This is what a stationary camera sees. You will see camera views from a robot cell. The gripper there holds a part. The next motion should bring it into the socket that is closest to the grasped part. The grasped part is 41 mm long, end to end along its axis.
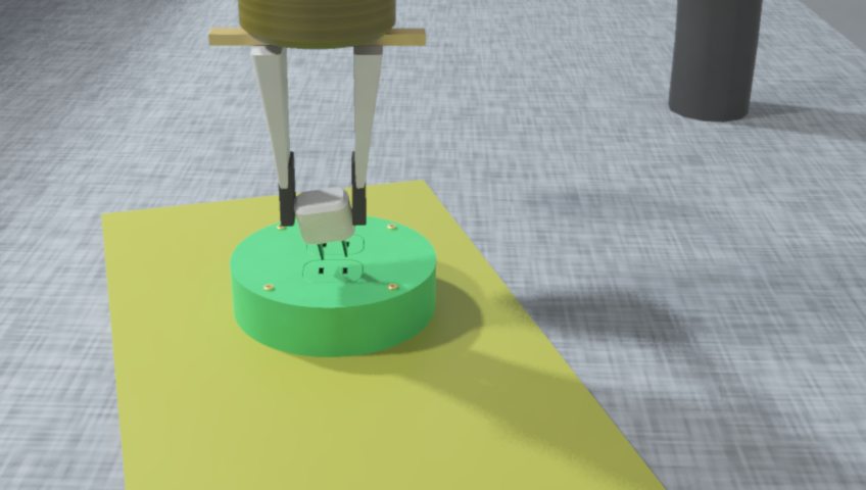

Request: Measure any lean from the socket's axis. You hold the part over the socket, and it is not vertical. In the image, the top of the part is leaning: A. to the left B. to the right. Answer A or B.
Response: A
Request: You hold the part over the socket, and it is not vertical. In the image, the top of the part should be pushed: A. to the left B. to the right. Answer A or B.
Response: B
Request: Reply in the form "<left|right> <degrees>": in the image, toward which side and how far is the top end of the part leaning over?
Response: left 9.0
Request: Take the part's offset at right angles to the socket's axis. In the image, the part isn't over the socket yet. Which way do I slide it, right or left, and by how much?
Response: Left, 1.0 mm
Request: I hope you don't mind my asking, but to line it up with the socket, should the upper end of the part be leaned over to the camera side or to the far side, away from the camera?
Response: Far side
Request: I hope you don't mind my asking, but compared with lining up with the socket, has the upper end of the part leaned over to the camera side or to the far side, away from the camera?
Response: Camera side
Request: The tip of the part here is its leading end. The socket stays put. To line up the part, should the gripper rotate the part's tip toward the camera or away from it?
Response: Rotate the tip 17.9° toward the camera.
